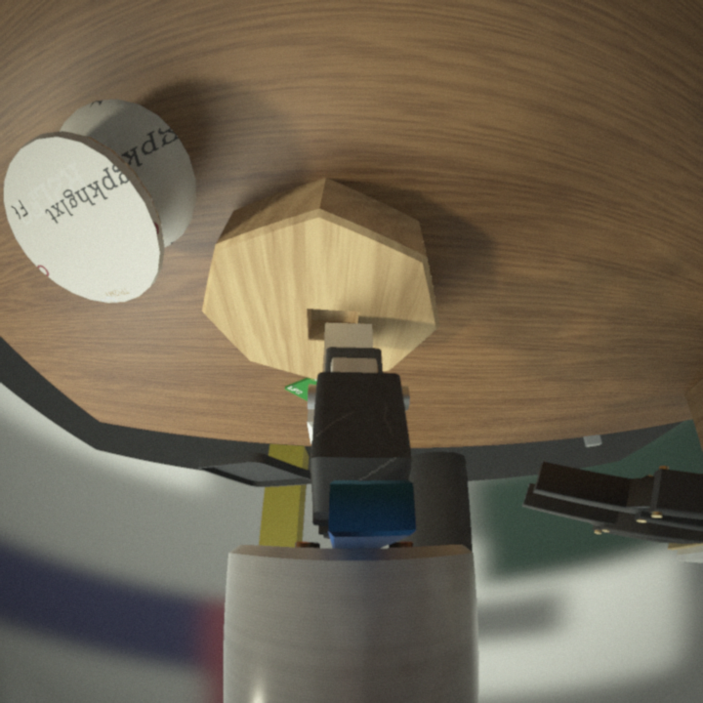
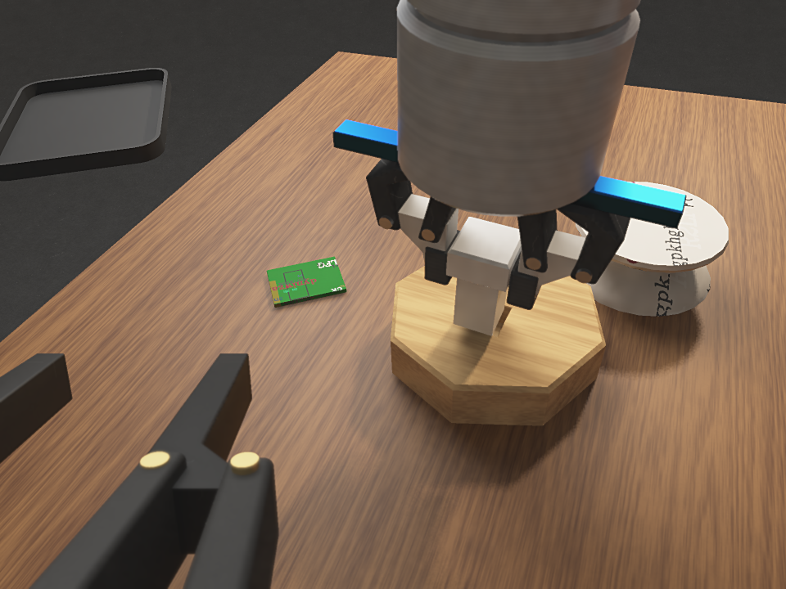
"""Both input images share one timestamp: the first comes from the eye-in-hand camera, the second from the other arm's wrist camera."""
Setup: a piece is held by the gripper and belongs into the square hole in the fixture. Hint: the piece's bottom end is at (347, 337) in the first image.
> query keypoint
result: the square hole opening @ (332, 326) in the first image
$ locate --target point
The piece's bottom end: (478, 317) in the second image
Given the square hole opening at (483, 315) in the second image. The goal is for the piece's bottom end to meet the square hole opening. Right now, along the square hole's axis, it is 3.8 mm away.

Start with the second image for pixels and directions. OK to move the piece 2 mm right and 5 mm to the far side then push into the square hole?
No. Tilt the piece's back end 2.2 degrees to the far side, pivoting on its leading end. Then make that move, and slide it straight in.
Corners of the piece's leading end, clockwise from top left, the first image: (327, 322), (370, 324), (366, 349), (327, 348)
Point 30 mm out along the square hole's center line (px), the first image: (326, 408)
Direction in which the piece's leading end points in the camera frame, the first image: [0.00, -0.80, 0.61]
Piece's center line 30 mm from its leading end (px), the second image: (486, 254)
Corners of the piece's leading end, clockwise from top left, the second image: (467, 299), (502, 310), (490, 335), (454, 324)
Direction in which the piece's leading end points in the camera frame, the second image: [0.01, 0.71, 0.70]
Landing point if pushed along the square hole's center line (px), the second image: (478, 324)
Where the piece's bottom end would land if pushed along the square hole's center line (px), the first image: (348, 328)
